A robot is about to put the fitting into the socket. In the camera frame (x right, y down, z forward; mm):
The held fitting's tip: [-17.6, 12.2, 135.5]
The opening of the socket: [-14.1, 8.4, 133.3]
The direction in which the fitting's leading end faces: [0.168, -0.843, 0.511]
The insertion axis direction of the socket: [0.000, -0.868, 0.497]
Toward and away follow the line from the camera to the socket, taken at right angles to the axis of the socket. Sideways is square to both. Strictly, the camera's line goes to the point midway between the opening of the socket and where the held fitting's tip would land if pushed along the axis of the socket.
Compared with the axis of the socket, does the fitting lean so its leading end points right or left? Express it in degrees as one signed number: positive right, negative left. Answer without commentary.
9.8

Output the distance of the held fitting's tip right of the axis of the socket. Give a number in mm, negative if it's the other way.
-3.0

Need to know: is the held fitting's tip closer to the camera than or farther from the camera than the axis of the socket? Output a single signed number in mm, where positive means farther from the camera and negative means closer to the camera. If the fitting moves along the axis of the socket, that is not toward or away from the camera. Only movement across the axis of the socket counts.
4.3
